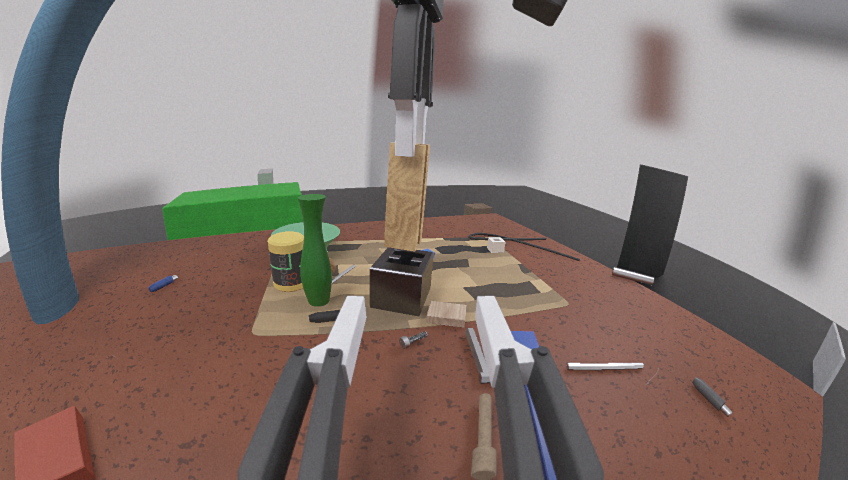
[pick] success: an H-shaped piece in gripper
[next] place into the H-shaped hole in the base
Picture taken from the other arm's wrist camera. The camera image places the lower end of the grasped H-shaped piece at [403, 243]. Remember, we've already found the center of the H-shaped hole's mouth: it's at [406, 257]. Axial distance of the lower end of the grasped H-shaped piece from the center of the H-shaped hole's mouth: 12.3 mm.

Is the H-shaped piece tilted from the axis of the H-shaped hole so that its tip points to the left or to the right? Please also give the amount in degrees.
Left, 1.3°
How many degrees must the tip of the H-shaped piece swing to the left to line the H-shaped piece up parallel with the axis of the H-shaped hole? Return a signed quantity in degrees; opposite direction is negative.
-1.3
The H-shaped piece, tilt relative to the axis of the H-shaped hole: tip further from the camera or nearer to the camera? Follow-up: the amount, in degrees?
Further, 0.3°
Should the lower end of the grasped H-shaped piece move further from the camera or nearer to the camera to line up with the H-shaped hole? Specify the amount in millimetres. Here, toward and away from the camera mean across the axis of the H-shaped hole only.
Hard to tell from this view: somewhere between 11.0 mm nearer and 0.0 mm. A closer look or another angle would help.
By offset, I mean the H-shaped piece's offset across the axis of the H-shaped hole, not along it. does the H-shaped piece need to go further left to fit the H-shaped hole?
no
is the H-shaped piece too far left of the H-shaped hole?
yes
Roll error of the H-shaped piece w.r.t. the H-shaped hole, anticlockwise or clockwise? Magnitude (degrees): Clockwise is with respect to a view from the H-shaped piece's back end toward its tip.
0.0°
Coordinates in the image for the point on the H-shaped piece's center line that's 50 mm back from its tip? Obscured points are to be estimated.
[407, 190]
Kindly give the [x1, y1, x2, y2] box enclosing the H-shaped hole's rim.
[386, 249, 424, 266]
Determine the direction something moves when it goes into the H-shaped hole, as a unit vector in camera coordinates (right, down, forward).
[-0.06, 0.93, 0.35]
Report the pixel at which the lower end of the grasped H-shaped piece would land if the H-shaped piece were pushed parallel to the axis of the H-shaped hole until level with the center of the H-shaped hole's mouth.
[402, 255]
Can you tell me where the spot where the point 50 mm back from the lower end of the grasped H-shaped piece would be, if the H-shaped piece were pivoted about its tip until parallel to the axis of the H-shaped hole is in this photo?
[405, 190]
